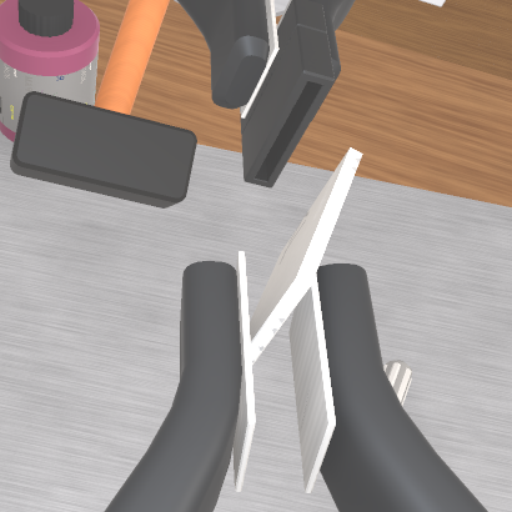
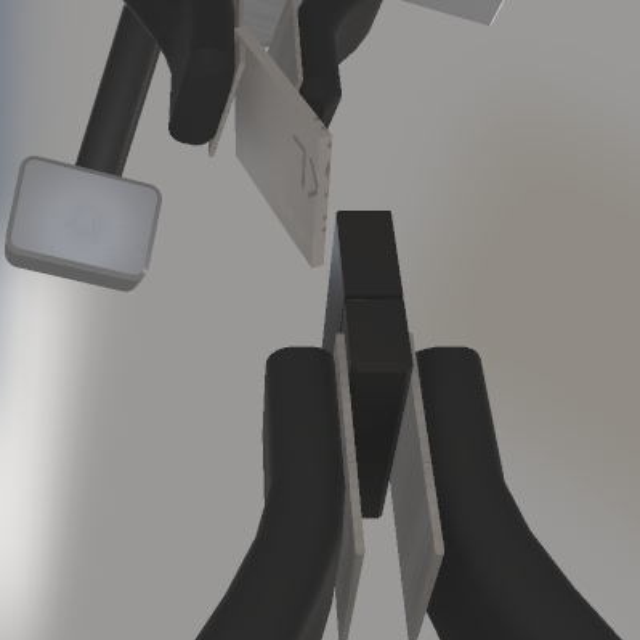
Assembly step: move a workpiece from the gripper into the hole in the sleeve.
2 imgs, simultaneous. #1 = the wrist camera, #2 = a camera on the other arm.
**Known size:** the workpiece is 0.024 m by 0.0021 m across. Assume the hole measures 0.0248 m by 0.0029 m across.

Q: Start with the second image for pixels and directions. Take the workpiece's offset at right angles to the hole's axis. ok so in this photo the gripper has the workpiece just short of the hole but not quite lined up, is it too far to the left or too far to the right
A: too far to the left
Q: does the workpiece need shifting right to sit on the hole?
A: yes
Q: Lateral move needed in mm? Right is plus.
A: 2.9 mm
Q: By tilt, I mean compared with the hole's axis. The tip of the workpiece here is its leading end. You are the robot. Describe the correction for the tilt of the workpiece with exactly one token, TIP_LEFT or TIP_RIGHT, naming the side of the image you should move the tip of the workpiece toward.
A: TIP_LEFT
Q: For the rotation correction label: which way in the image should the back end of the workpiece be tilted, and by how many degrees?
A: Right, 22°
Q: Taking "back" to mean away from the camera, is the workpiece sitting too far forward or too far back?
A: too far back
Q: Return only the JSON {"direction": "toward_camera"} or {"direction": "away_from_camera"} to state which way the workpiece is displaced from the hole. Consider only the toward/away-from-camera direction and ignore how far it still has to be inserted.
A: {"direction": "away_from_camera"}
